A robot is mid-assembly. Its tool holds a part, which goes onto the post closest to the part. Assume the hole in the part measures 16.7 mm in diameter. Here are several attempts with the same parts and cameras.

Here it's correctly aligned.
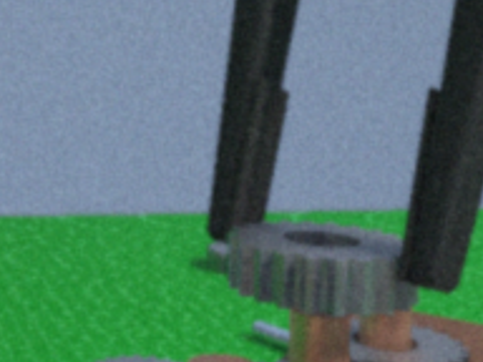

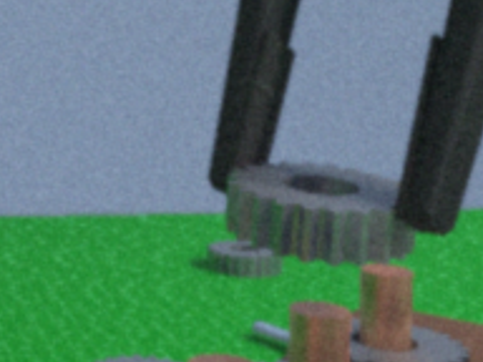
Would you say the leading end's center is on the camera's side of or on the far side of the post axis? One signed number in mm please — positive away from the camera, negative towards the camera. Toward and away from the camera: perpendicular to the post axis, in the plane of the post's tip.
2
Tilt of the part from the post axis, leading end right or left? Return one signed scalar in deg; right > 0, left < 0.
-3

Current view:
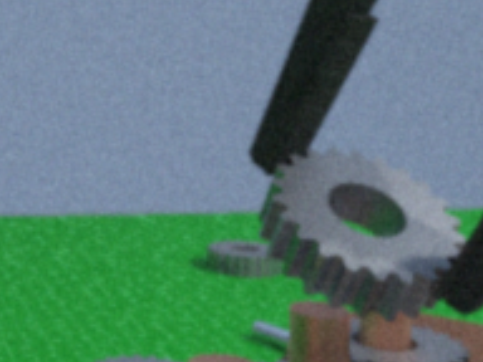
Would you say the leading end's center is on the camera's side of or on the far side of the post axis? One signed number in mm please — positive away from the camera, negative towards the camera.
-2
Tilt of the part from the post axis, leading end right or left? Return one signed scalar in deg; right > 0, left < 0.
-16

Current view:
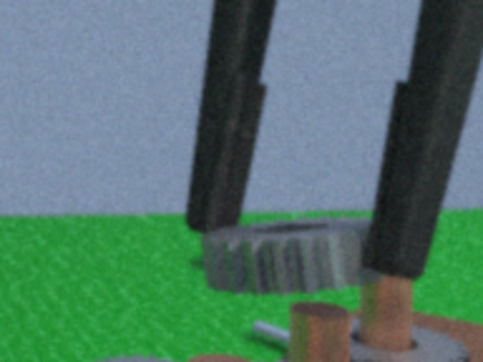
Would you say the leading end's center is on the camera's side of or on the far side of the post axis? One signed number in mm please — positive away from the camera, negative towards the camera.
3
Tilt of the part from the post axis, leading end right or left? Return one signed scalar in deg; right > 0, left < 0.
9

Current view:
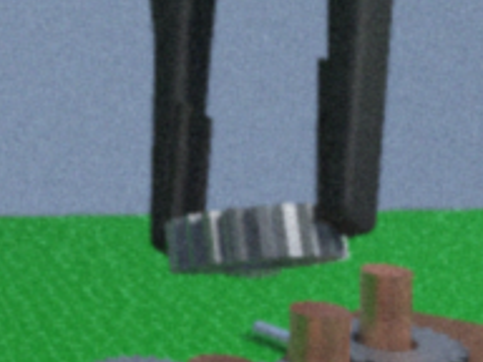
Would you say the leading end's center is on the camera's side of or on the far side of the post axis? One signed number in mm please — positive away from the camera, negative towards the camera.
6
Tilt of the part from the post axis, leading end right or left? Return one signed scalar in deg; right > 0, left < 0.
10

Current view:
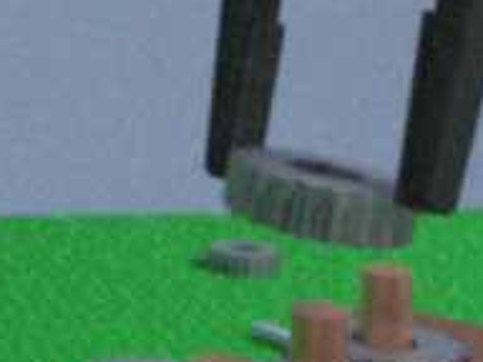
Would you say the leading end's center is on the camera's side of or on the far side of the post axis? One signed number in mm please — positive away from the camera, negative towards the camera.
-3
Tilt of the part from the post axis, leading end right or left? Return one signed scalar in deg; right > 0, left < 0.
-8

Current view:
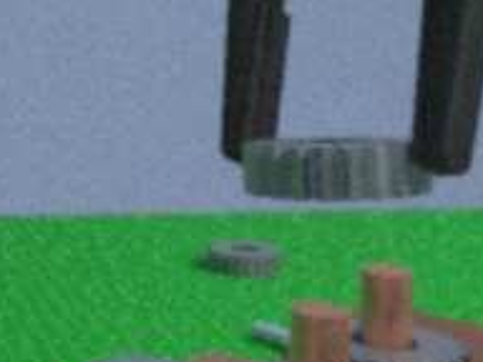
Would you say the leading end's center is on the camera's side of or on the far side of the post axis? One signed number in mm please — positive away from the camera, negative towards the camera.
4
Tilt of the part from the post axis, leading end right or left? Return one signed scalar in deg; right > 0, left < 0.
4

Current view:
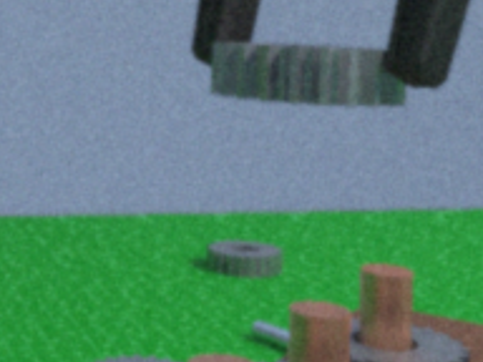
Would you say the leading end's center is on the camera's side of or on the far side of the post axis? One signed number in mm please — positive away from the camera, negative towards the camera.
-6
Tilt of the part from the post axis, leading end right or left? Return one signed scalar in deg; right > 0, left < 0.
-1
